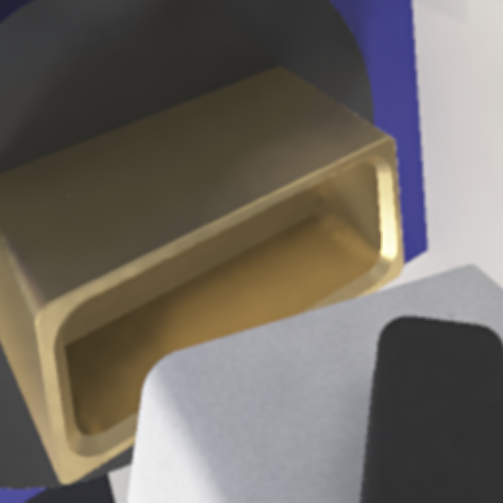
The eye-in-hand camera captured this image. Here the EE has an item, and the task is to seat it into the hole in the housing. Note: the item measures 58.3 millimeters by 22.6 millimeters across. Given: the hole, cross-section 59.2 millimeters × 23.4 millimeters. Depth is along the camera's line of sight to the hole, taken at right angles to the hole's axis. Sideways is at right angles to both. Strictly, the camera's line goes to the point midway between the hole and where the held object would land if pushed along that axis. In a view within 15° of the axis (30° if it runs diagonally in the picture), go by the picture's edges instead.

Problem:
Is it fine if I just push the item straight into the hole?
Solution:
No. Swing the item's rear end 3° right, pivoting on its leading end. Roll it 14° counterclockwise, as seen from its rear end. Then push it straight in.
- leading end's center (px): (328, 375)
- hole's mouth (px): (249, 290)
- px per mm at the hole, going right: 6.6
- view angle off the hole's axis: 44°
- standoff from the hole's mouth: 24.7 mm
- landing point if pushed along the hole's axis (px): (251, 289)
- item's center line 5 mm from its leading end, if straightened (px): (347, 396)
